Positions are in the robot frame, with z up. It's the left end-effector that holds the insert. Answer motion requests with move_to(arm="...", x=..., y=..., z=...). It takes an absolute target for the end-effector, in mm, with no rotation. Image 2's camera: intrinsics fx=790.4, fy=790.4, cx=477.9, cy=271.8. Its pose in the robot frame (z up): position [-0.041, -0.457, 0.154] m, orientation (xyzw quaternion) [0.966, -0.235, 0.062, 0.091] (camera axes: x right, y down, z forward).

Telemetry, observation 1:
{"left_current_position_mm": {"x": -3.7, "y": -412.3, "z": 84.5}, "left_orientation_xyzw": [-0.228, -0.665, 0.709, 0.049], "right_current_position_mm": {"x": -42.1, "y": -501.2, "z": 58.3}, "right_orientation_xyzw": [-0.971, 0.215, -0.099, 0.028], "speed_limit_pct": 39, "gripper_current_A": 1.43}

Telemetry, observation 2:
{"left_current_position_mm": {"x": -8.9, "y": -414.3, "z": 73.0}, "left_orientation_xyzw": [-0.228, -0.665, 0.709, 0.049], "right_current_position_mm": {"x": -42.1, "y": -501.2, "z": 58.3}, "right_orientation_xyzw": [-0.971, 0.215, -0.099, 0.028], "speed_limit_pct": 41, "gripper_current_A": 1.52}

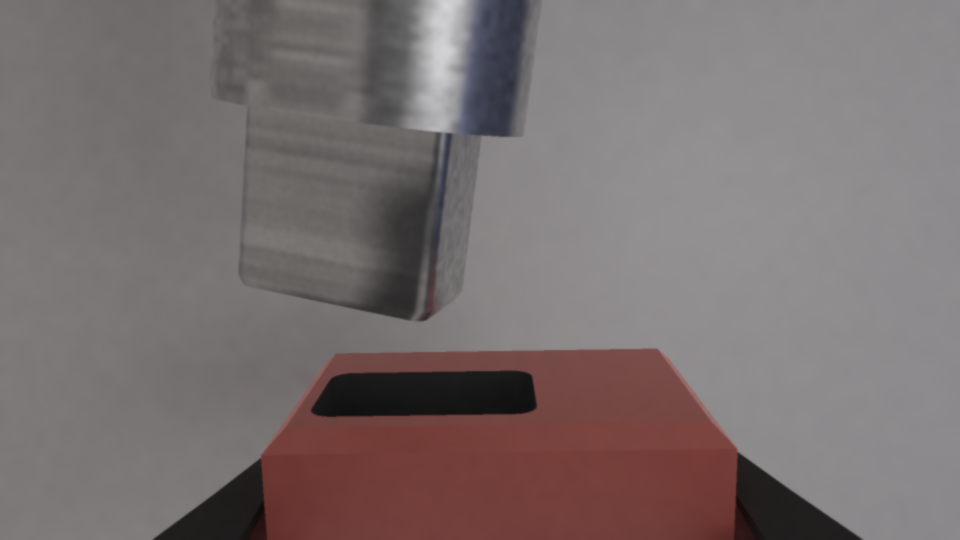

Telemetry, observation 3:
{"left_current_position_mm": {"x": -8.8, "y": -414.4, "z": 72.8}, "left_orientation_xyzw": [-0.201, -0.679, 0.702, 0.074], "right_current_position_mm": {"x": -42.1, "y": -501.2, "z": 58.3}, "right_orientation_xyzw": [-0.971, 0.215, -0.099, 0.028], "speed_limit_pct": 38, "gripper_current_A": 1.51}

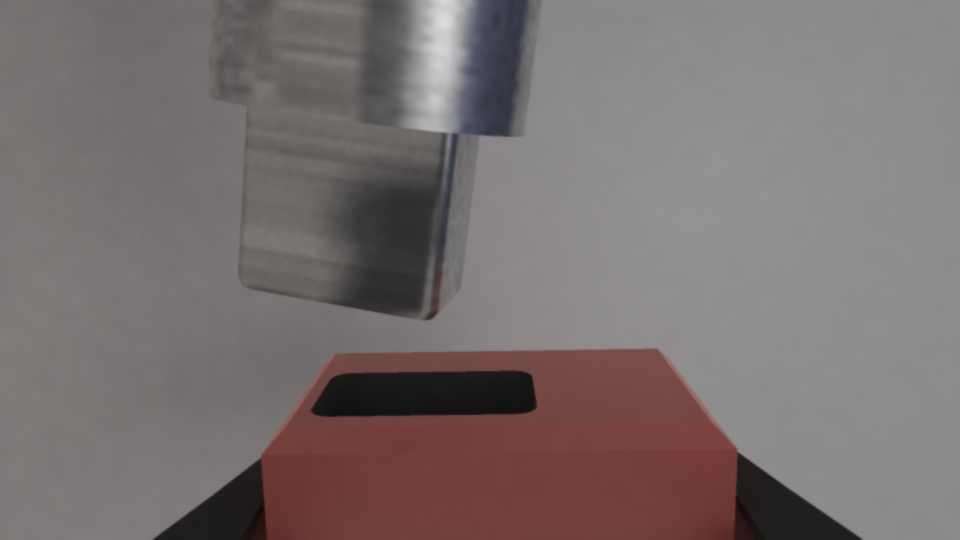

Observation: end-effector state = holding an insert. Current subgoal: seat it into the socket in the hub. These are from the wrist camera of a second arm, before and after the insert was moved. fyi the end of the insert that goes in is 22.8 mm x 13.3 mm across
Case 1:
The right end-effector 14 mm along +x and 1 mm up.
move_to(arm="right", x=-28.1, y=-501.2, z=59.3)
